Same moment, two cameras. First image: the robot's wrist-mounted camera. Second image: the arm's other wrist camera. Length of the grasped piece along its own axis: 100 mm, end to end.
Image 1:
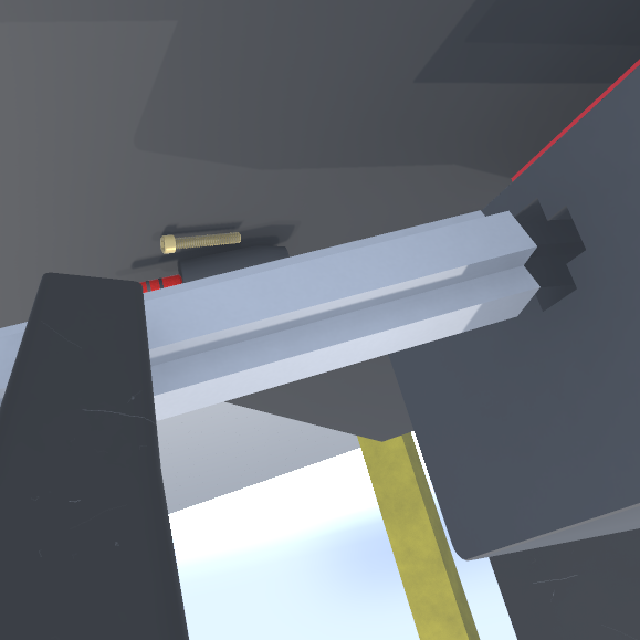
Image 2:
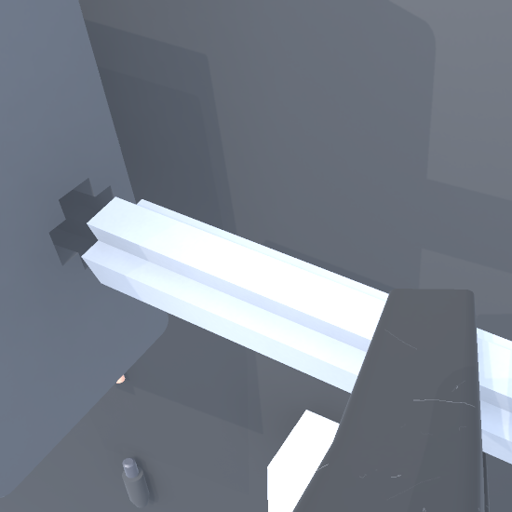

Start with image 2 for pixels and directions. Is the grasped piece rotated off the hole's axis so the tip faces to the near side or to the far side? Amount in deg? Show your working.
If it were straight, the grasped piece would be seen about 54° from end-on
It's seen about 45° from end-on
Its rear end leans 54 - 45 = 9° to the near side, so its tip points to the far side
Final answer: Far side, 9°
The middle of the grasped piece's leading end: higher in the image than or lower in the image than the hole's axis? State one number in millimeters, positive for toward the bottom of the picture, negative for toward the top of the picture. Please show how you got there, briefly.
Tip at [118, 239], hole at [86, 224]
Gap along the axis ≈ 8.3 mm
Pushed straight in, it lands at [83, 227]
Its miss has a component of 3.7 px toward the bottom of the picture
Scale that way ≈ 4.85 px/mm
Offset = 3.7 / 4.85 = 0.8 mm
Final answer: 0.8
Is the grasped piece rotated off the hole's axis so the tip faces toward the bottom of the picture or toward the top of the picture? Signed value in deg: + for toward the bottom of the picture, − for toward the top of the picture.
-3
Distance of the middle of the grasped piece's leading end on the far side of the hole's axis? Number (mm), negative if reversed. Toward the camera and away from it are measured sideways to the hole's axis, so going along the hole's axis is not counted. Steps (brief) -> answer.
Image 2: tip at [118, 239], hole at [86, 224]
Image 1: tip at [502, 261], hole at [540, 254]
Let g be the gap along the axis, d the offset away from image 2's camera, and s the offset downward in image 2
s ≈ 0.8 mm
In image 2 it looks 6.2 mm out along the axis: 0.79 g + 0.62 d = 6.2
In image 1 it looks 0.8 mm across the axis (down is positive): -0.93 d + 0.36 s = 0.8
Solving: g = 8.3 mm, d = -0.6 mm
Final answer: -0.6
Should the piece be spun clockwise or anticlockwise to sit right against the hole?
clockwise
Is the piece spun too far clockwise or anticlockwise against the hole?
anticlockwise
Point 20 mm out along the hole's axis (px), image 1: [442, 261]
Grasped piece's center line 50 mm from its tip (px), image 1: [237, 332]
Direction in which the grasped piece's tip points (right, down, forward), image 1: [0.93, -0.25, 0.27]
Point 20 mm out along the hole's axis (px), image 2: [171, 253]
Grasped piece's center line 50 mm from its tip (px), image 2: [320, 322]
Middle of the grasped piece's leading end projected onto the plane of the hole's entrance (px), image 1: [542, 259]
